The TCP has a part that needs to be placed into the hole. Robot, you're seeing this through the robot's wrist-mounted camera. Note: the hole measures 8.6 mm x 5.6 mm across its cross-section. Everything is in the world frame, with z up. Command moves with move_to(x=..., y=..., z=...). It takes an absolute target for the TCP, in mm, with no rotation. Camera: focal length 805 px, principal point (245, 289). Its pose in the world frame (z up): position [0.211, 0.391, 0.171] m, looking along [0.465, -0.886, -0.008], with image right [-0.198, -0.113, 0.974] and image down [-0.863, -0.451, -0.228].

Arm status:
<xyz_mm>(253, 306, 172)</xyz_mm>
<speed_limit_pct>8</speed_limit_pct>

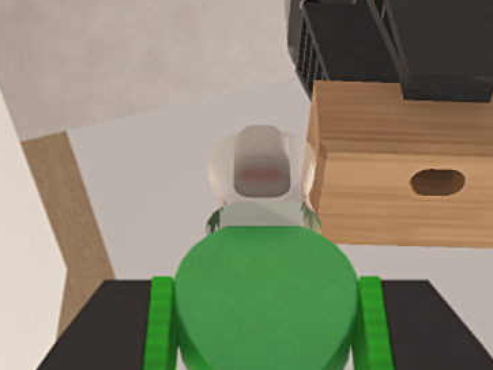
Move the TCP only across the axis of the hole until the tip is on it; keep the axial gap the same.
move_to(x=246, y=292, z=197)
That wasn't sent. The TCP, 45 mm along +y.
move_to(x=253, y=351, z=172)
